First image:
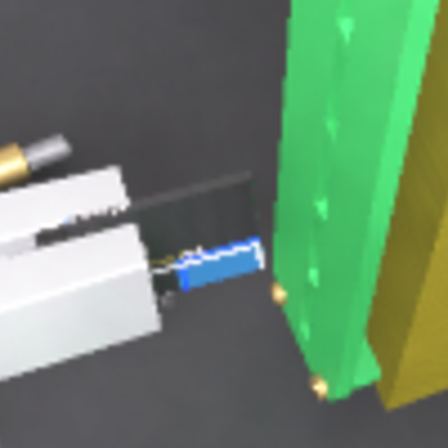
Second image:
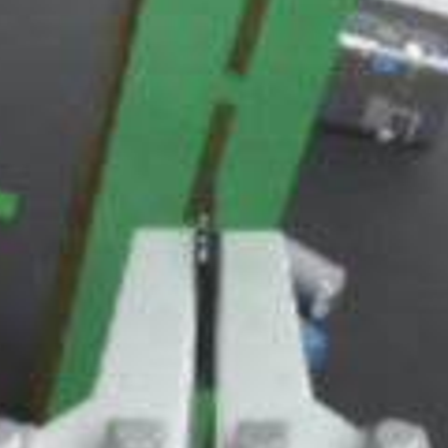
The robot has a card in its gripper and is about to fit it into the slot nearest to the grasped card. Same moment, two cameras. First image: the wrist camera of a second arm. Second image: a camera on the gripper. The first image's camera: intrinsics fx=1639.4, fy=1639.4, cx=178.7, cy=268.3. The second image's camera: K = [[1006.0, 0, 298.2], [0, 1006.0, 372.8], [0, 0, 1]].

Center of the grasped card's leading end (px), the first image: (256, 220)
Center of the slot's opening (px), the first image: (324, 179)
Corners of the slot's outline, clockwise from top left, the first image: (324, 133), (333, 153), (324, 221), (315, 203)
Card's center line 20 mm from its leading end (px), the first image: (143, 250)
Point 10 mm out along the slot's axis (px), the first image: (269, 199)
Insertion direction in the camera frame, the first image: [0.93, -0.33, 0.12]
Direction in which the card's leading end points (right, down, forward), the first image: [0.96, -0.26, 0.05]
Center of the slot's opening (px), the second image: (207, 167)
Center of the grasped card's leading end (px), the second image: (210, 224)
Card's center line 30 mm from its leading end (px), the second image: (207, 320)
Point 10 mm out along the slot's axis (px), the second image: (212, 192)
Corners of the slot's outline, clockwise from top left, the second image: (215, 99), (237, 104), (199, 231), (179, 227)
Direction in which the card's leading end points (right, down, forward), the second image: [-0.05, -0.60, 0.80]
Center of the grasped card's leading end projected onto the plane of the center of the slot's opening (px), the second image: (205, 192)
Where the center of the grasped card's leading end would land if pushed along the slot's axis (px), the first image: (324, 196)

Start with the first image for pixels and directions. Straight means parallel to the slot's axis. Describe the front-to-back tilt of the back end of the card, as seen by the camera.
Leaning away from the camera

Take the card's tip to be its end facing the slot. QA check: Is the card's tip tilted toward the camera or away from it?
The tip is tilted 4° toward the camera.

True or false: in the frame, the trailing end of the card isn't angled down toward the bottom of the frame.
True

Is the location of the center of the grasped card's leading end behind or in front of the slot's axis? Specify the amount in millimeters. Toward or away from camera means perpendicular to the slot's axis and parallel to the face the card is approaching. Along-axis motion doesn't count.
Behind, 4 mm

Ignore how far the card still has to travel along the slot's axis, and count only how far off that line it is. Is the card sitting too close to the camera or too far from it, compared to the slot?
Too far

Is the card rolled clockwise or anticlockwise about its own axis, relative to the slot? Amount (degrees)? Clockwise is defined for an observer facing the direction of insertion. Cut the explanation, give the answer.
Anticlockwise, 15°
